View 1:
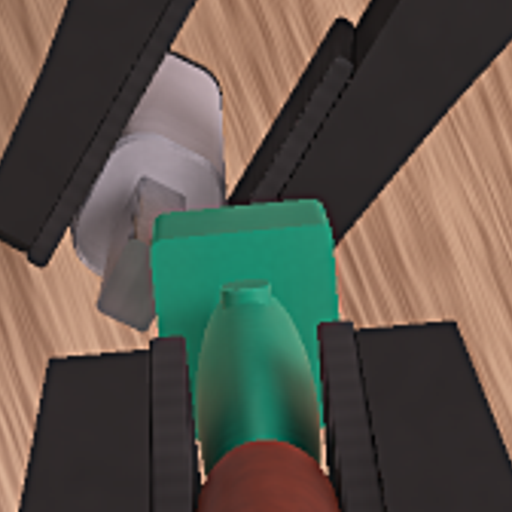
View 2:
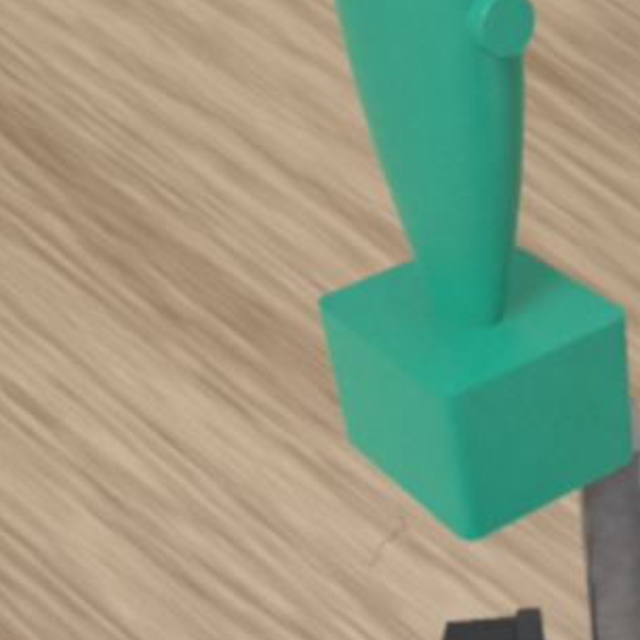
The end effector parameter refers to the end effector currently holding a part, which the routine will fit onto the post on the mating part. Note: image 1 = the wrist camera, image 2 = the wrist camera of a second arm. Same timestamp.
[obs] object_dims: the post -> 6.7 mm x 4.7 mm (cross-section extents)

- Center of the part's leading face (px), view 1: [246, 301]
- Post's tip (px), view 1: [138, 285]
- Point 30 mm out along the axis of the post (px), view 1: [124, 385]
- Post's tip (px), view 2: [606, 425]
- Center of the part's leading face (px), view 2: [488, 450]
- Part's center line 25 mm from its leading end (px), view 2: [435, 79]
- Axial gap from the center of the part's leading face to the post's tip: 1 mm
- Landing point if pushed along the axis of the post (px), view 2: [490, 463]
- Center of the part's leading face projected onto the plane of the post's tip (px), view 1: [246, 298]

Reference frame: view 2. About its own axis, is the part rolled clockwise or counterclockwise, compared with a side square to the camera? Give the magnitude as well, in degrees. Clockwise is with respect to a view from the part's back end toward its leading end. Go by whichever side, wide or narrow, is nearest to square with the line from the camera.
Counterclockwise, 29.5 degrees

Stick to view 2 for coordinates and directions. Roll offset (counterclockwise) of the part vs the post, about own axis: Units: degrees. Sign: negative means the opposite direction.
+32.6

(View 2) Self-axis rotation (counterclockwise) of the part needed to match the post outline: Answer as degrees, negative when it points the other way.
-32.6

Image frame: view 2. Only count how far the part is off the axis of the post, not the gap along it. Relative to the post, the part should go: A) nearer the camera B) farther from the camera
B

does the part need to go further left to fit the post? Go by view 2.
no

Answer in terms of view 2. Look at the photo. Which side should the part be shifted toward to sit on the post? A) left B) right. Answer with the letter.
B

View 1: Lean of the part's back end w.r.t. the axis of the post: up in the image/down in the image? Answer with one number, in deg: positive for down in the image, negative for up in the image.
0.0
